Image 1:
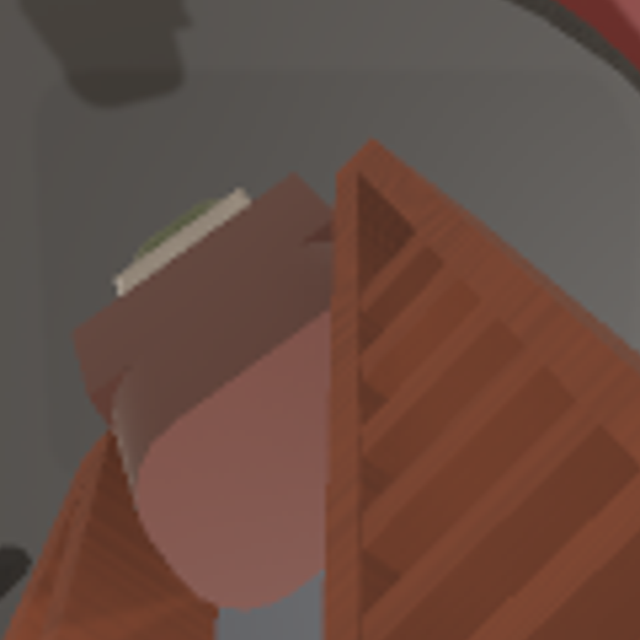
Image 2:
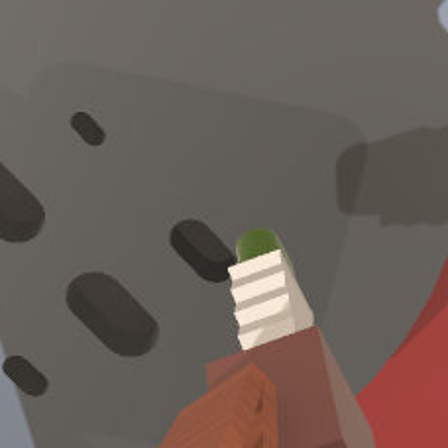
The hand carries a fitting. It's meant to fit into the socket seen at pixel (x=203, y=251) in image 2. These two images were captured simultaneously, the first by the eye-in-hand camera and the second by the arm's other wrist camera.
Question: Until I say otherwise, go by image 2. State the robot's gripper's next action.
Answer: Swing the fitting's rear end 10.1° to the left and 13.7° nearer to the camera, pivoting on its tip. Turn it 18.4° anticlockwise, as seen from its rear end. Shift the fitting 8.3 mm to the left and 8.2 mm further from the camera. Then slide it straight in.

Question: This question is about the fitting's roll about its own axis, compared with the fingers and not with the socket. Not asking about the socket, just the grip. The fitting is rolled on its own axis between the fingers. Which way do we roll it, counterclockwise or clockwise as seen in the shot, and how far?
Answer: Counterclockwise, 18.7°
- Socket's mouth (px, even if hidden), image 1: (290, 251)
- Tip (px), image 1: (188, 245)
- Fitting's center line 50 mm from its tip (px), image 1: (307, 452)
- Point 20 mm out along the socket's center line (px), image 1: (289, 357)
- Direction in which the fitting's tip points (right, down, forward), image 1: [-0.20, -0.11, 0.97]
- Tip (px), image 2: (264, 255)
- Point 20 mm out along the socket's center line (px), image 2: (193, 337)
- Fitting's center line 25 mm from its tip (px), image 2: (295, 419)
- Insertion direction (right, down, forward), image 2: [0.00, -0.34, 0.94]
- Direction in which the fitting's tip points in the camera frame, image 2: [-0.16, -0.55, 0.82]
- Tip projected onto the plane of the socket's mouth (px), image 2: (266, 204)
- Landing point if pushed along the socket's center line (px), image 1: (196, 185)

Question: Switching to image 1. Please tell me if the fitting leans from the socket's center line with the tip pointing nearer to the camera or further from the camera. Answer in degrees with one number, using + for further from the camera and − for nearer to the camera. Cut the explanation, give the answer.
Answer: 12.9

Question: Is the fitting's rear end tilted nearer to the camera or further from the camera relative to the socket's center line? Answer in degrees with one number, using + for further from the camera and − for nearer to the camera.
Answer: -12.9
